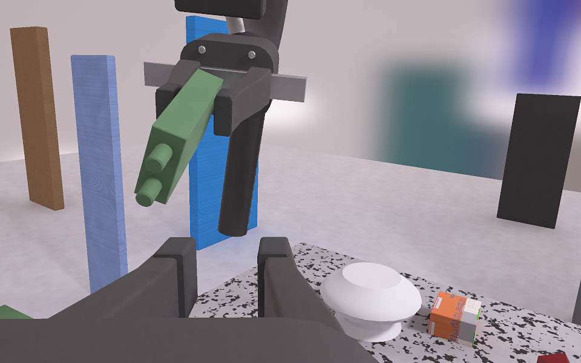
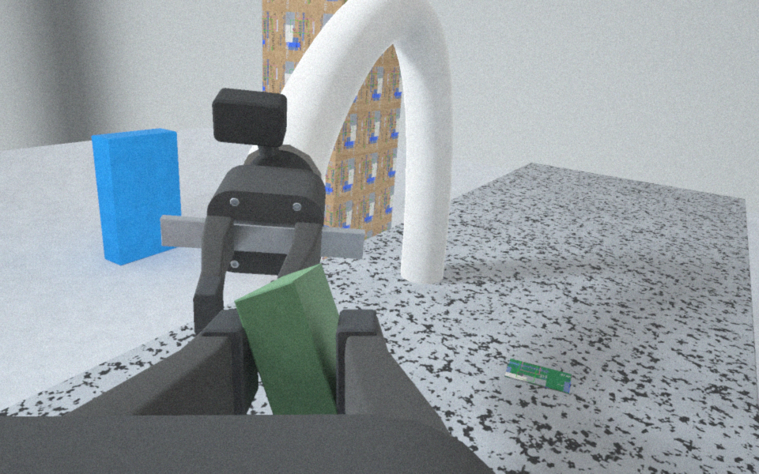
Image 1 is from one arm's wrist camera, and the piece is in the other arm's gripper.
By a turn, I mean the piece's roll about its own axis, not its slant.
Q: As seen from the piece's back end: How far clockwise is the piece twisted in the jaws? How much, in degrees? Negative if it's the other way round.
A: -18.7

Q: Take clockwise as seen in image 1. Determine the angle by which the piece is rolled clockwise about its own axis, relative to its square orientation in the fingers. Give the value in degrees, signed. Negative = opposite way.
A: 18.7

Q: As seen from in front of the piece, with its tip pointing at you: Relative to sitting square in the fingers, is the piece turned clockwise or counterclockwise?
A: clockwise

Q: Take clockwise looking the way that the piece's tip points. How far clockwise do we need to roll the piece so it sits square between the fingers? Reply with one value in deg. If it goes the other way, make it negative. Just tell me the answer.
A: 18.7
